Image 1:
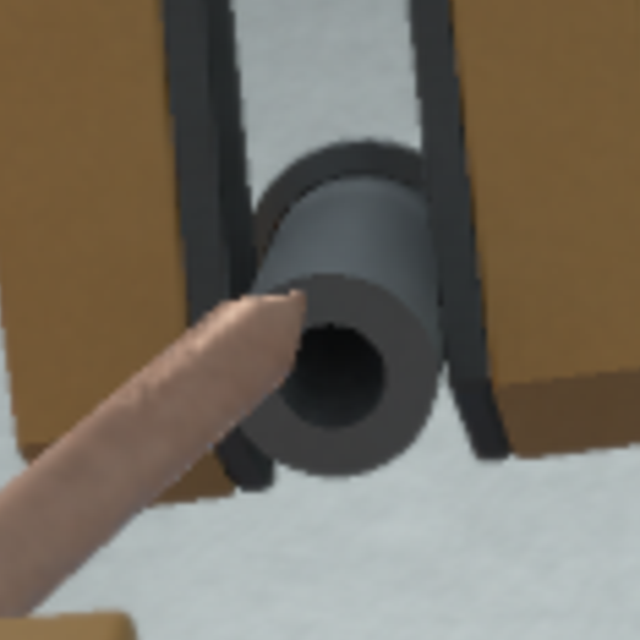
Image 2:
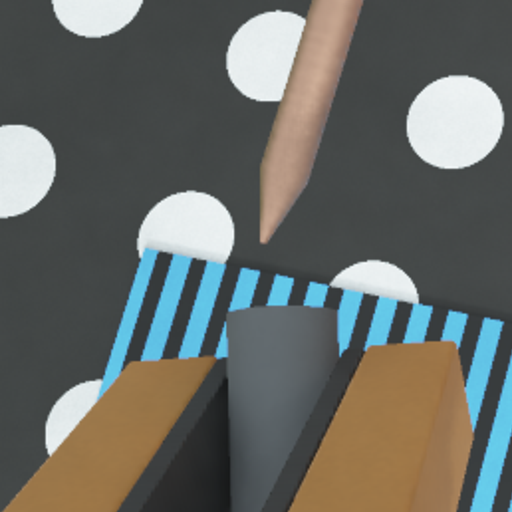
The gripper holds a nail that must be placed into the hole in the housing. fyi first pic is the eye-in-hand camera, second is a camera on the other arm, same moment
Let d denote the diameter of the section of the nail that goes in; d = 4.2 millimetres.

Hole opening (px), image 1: (331,376)
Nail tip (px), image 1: (300,299)
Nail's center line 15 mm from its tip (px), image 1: (169,415)
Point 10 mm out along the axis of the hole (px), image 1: (313,430)
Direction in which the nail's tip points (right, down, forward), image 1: [0.16, -0.38, 0.91]
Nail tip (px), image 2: (263,242)
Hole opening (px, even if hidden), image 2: (282,313)
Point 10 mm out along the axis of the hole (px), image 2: (279,206)
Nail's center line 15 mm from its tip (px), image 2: (311,86)
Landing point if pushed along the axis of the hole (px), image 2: (264,305)
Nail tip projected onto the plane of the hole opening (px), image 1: (311,272)

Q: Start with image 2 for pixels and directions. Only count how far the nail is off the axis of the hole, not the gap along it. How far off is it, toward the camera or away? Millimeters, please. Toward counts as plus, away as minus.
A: +5 mm

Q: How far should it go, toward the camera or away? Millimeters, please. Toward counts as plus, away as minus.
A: -5 mm

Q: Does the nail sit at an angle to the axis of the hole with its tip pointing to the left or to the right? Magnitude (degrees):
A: Left, 17°

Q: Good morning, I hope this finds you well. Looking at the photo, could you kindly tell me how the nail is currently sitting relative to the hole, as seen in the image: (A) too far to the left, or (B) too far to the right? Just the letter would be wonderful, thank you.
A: A

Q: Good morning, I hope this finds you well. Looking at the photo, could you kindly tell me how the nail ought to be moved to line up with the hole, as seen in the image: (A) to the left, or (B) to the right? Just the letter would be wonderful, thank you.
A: B

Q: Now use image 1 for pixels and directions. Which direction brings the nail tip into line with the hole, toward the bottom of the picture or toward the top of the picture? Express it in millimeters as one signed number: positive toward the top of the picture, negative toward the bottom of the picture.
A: -5

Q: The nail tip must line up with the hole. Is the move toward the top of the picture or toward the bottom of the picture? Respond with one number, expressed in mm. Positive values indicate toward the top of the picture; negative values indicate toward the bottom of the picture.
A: -5
